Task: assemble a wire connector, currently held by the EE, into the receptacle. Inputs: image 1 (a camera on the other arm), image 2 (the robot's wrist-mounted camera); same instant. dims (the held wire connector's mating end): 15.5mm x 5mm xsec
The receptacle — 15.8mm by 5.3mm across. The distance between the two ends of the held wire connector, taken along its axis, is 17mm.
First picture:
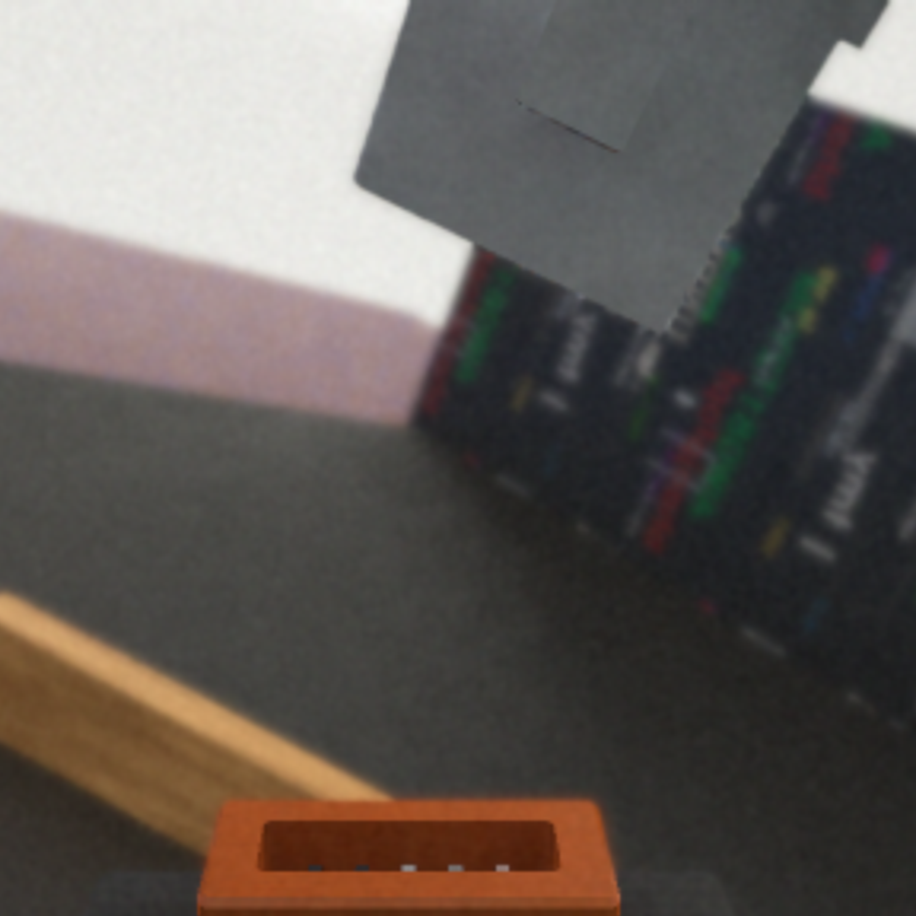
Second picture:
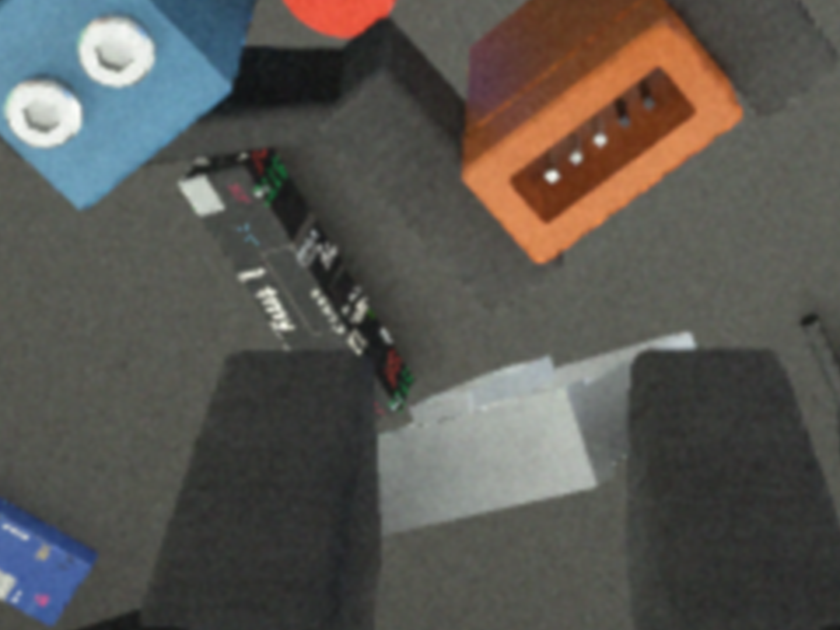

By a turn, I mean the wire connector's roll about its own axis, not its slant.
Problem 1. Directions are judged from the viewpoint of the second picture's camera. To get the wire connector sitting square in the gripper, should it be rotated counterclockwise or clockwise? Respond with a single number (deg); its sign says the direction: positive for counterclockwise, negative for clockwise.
-22

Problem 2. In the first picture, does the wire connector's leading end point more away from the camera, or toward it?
Away

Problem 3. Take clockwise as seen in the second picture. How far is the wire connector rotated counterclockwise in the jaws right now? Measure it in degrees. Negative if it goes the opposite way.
22
